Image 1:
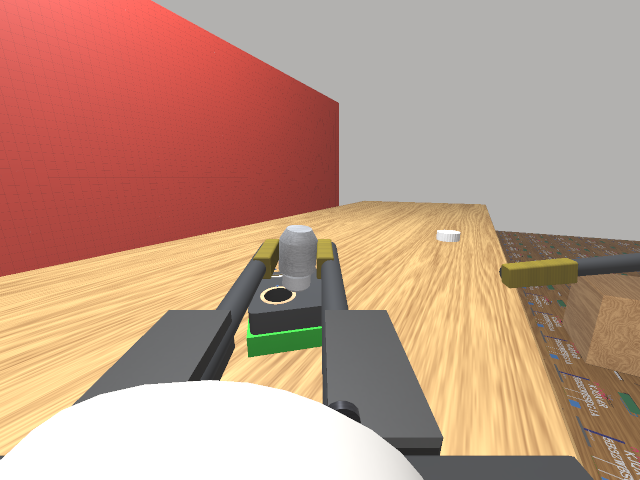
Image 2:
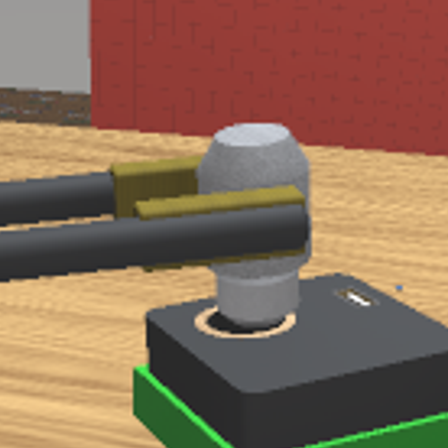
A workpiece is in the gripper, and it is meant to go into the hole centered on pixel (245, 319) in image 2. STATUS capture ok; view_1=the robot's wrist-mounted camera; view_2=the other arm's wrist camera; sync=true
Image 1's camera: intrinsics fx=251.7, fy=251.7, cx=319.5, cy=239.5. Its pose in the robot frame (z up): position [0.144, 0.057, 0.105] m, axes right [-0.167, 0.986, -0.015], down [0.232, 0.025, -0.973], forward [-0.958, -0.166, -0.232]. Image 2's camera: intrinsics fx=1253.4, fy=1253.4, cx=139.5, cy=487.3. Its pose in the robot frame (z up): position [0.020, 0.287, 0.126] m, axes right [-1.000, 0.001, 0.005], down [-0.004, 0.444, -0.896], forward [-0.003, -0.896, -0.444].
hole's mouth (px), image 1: (278, 294)
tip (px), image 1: (296, 287)
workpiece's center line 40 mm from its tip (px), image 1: (299, 230)
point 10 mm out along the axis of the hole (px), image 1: (277, 281)
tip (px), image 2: (258, 314)
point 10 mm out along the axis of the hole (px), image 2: (244, 279)
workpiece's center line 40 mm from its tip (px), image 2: (252, 140)
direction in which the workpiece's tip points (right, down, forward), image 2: [0.08, 0.84, 0.54]
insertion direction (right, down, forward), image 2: [0.06, 0.88, 0.47]
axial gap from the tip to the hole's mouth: 5.6 mm
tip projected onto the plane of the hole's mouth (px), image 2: (258, 337)
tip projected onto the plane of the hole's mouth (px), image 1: (296, 294)
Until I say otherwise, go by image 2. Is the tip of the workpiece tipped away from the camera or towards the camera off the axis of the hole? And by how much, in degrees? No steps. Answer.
away, 5.0°
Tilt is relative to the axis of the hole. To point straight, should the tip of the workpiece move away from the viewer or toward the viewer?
toward
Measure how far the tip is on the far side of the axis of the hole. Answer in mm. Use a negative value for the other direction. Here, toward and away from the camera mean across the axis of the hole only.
-11.7
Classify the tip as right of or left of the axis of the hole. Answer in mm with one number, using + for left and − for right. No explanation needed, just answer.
-3.1
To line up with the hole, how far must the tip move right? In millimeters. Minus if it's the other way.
-3.1
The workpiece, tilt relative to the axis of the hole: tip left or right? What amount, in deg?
right, 1.0°
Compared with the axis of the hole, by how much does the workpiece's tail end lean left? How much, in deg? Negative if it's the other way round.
1.0
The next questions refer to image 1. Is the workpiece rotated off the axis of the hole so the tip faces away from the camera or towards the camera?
away
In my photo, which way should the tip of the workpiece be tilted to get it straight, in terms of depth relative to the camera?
Toward the camera
